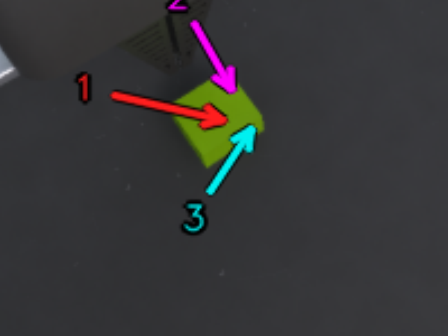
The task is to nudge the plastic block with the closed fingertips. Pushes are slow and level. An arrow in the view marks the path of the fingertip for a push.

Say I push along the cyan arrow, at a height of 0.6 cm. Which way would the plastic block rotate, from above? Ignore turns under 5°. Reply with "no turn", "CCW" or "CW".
CCW
